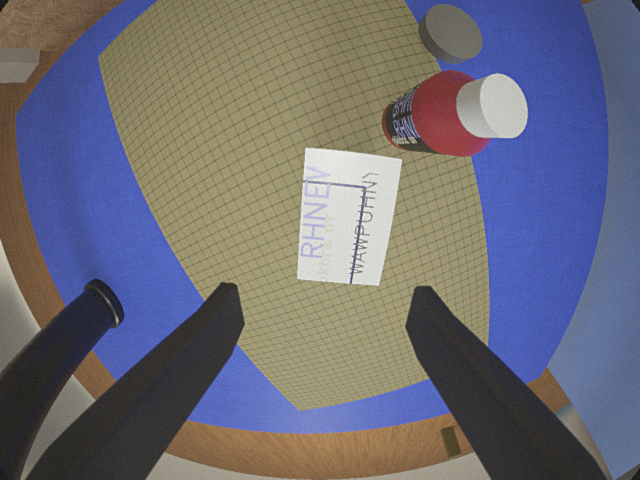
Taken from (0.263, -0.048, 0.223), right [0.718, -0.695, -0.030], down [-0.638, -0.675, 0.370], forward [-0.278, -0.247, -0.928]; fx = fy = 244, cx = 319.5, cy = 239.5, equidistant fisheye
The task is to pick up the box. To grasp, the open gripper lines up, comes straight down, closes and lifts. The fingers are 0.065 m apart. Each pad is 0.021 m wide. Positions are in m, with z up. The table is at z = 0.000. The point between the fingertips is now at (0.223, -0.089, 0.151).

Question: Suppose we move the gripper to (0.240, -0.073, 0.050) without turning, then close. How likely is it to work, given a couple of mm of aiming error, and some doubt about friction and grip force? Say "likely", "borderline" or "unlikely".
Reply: unlikely
